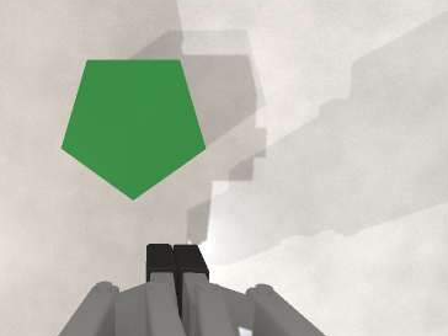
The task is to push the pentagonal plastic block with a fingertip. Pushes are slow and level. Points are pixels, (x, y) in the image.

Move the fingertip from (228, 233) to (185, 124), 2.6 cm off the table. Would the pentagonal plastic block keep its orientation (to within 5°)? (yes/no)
no
